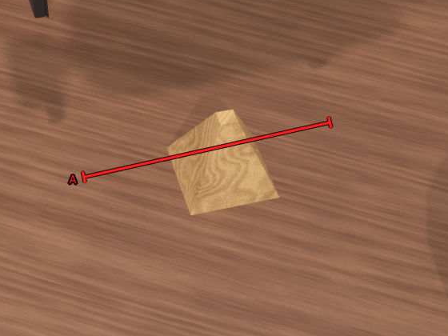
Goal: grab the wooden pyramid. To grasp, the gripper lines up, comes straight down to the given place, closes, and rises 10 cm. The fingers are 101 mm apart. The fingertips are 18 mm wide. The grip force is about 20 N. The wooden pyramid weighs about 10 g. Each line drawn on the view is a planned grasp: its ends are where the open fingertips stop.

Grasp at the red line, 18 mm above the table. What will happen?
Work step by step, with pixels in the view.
Open fingertips: (83, 177) and (329, 122)
Way in: clear.
The fingers overlap it by 14 mm from their tips.
Width at the pads: 19 mm
Once gripped, the pads press on it about 25° from head-on.
Weight: about 10 g
Center of mass: (223, 156), 1 mm horizontally from the middle of where it's gripped
The pads can hold that.
Answer: It's held firmly, and lifts cleanly.
